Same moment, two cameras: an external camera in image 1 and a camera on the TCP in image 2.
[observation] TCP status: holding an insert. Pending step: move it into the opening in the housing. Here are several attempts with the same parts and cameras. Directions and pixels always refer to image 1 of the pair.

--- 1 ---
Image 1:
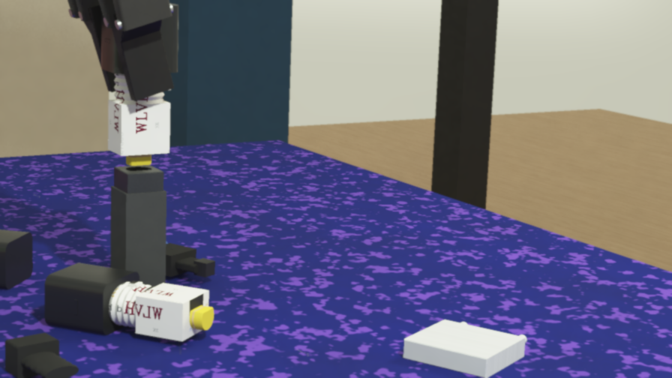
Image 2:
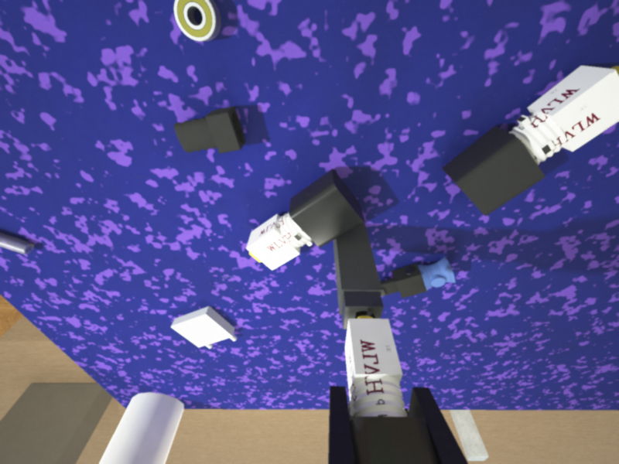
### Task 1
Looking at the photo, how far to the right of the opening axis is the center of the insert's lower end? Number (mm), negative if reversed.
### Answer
-0.1
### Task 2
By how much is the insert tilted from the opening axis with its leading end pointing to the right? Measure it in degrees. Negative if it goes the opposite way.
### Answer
0
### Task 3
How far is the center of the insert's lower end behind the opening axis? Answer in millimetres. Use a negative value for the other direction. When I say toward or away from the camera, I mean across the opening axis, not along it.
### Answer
0.1
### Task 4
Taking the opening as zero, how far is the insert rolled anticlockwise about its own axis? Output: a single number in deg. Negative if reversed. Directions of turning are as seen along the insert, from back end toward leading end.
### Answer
0
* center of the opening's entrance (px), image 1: [138, 169]
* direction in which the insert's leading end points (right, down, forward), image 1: [-0.04, 0.98, 0.20]

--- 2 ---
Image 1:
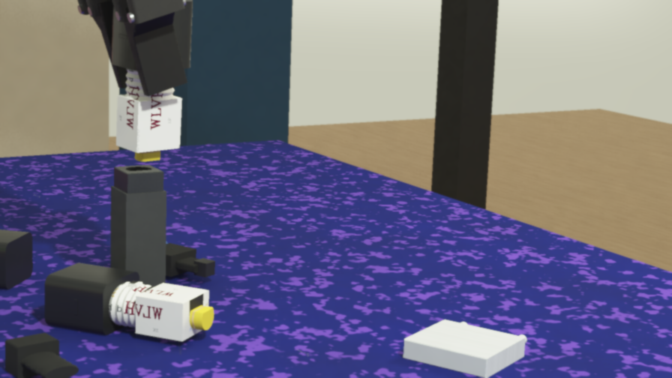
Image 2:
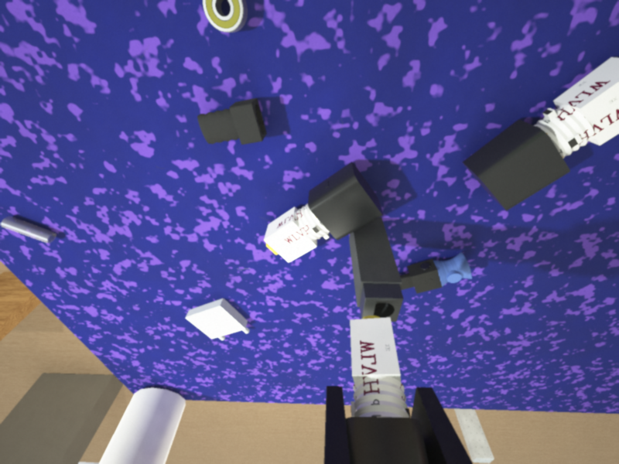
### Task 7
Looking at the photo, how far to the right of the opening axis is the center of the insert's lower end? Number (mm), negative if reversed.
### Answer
4.3
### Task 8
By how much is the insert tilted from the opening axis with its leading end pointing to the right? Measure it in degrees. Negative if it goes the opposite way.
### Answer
-1
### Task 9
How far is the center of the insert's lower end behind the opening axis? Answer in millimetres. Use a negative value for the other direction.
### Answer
-4.8
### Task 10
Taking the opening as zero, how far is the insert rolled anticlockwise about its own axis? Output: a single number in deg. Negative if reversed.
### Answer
13
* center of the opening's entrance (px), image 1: [138, 169]
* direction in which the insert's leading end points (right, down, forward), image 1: [-0.07, 0.97, 0.24]
